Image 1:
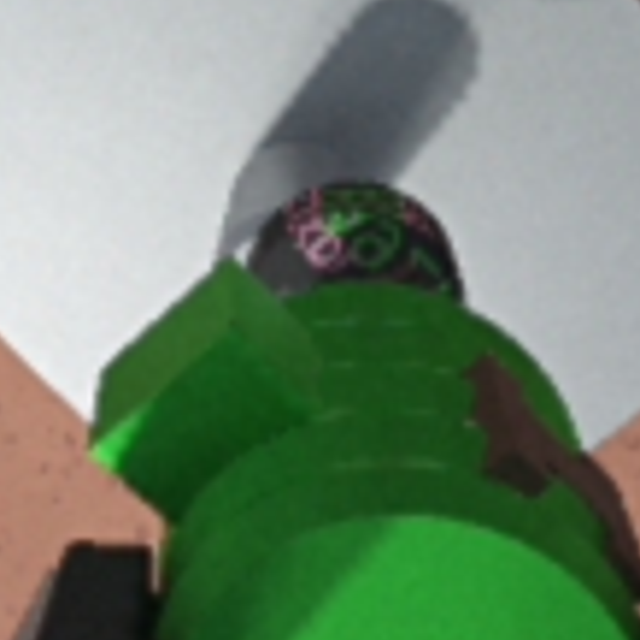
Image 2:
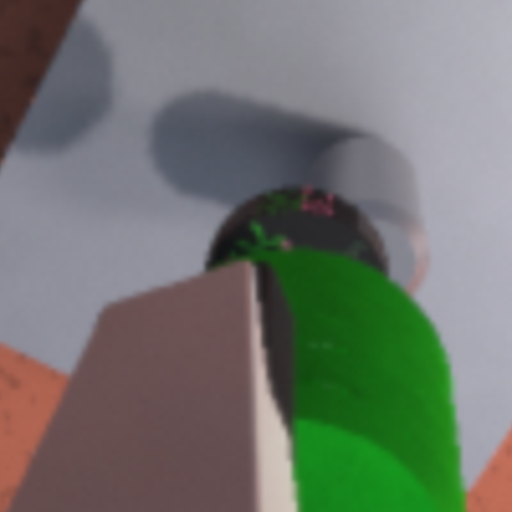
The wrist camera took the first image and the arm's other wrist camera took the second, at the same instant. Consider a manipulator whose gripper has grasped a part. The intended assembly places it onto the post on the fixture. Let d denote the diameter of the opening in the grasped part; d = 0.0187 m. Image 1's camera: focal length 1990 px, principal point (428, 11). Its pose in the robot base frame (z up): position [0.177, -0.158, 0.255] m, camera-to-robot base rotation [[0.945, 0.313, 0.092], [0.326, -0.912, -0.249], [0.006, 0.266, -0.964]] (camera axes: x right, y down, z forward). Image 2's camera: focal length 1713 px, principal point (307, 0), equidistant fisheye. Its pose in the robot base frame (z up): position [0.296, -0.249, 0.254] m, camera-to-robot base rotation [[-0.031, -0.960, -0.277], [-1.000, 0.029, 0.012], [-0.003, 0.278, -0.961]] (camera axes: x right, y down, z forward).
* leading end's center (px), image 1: (351, 282)
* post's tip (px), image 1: (283, 286)
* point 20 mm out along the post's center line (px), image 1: (272, 358)
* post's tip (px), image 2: (366, 263)
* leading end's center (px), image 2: (297, 273)
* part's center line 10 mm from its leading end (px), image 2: (294, 300)
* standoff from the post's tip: 15 mm
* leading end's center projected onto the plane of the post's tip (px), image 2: (298, 227)
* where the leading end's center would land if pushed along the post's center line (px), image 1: (355, 231)
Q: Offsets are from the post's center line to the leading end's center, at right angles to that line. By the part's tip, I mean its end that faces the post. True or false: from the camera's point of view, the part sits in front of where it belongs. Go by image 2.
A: True
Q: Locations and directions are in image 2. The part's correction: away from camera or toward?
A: Away from the camera.
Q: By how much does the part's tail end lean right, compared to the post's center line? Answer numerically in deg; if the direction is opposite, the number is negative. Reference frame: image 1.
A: 5
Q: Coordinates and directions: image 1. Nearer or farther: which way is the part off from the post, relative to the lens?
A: Nearer
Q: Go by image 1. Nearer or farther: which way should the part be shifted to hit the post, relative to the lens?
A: Farther
